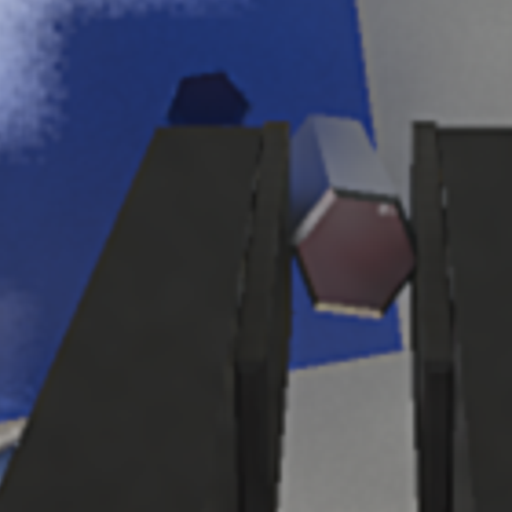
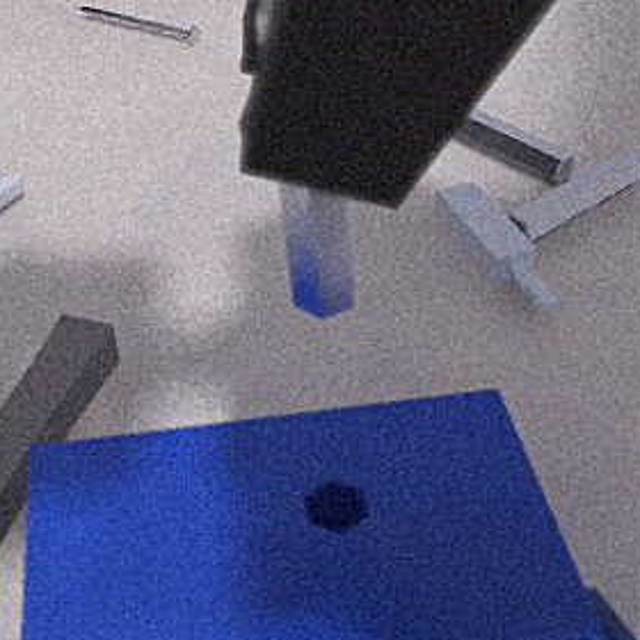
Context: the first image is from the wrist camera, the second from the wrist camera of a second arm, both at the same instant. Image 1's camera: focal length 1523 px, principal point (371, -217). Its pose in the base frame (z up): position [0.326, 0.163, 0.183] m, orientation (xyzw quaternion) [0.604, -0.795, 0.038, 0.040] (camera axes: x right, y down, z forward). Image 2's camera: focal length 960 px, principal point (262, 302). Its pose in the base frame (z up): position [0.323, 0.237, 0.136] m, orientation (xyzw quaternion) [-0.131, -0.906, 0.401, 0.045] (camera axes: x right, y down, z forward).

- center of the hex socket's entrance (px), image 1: (207, 110)
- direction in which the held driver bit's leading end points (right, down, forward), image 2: [0.11, 0.71, 0.70]
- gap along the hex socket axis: 26.1 mm
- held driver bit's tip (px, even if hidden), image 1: (328, 159)
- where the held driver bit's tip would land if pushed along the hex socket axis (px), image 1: (306, 95)
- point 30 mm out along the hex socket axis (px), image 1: (208, 190)
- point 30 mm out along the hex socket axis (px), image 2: (343, 331)
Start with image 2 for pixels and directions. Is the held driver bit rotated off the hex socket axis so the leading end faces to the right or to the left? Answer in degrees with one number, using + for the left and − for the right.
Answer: -5
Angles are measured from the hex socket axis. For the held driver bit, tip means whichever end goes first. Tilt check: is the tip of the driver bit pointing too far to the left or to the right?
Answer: right
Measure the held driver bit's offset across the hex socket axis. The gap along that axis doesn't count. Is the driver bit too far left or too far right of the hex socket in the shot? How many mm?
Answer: Left, 2.0 mm
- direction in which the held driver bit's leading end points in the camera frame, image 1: [-0.07, 0.10, 0.99]
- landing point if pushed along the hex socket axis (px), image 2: (321, 445)
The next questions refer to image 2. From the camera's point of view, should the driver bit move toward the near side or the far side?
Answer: Toward the near side.
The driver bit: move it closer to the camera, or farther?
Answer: Closer
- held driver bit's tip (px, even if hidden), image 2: (325, 298)
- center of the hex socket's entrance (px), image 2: (335, 504)
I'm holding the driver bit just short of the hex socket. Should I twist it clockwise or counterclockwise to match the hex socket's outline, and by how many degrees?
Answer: Counterclockwise, 17 degrees.
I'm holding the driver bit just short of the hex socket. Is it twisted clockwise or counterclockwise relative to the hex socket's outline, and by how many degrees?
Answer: Clockwise, 17 degrees.
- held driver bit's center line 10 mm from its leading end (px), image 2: (319, 231)
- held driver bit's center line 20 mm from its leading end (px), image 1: (341, 202)
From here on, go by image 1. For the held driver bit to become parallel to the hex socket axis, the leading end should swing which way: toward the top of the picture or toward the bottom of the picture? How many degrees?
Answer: up, 5°
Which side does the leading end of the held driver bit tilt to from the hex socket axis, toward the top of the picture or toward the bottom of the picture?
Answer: down
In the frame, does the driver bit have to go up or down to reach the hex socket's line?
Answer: It has to go down in the frame.
